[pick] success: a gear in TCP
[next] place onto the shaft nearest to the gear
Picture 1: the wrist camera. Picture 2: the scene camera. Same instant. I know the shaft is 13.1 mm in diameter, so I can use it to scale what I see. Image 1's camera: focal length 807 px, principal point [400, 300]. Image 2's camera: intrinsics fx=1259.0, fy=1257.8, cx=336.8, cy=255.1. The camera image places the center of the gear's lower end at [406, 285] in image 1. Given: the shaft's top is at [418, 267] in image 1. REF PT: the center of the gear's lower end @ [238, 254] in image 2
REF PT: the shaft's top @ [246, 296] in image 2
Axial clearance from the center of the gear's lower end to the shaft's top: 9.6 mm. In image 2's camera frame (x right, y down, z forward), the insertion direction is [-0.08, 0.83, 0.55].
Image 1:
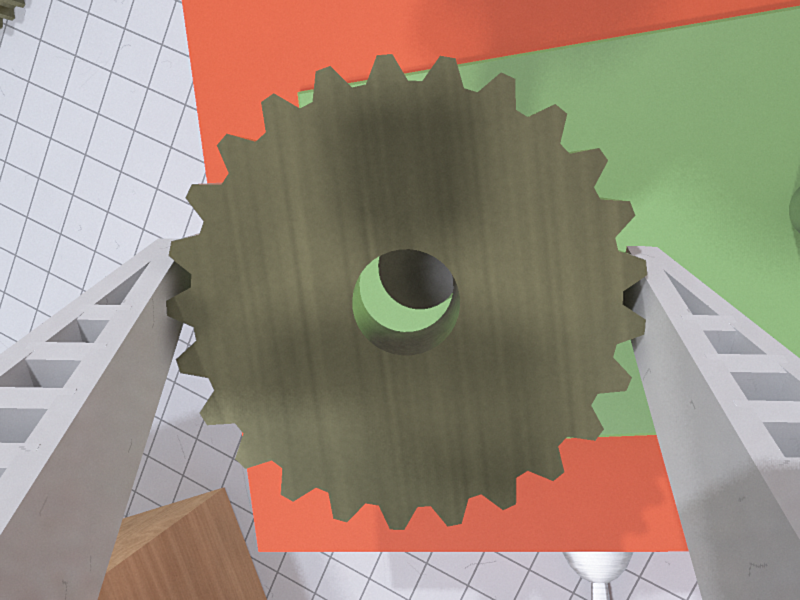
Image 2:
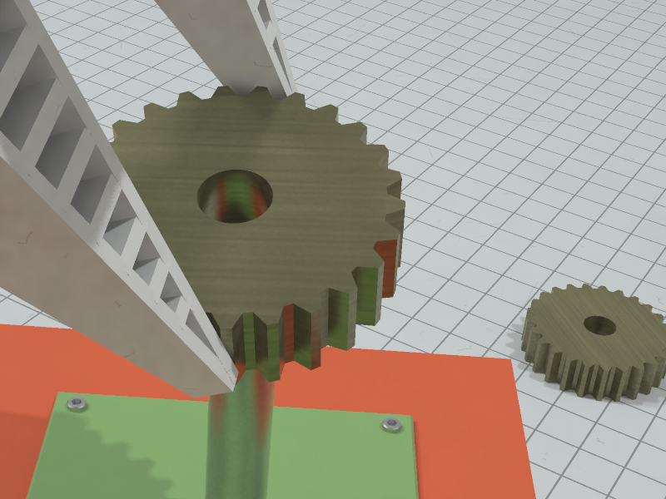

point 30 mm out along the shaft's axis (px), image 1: [357, 288]
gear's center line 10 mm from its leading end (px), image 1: [406, 296]
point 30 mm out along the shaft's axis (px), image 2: [253, 157]
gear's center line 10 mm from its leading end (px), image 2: [236, 216]
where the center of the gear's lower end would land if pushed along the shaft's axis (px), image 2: [236, 296]
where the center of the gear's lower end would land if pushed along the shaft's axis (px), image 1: [422, 279]

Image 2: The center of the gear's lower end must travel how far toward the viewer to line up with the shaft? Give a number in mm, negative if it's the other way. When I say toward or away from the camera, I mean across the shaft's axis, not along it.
-0.3

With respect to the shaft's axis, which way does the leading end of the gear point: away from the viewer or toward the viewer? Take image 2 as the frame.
away

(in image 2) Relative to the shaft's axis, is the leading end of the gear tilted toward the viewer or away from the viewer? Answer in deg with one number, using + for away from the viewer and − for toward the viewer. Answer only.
14.4

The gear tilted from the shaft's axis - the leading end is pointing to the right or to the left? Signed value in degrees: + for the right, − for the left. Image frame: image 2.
4.1

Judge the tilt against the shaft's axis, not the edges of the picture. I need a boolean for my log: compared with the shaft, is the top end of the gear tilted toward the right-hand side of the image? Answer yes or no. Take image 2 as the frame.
no

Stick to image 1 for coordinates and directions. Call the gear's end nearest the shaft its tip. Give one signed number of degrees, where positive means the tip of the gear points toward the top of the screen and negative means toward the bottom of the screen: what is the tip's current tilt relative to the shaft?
1.7

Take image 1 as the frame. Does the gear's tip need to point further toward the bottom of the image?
Yes
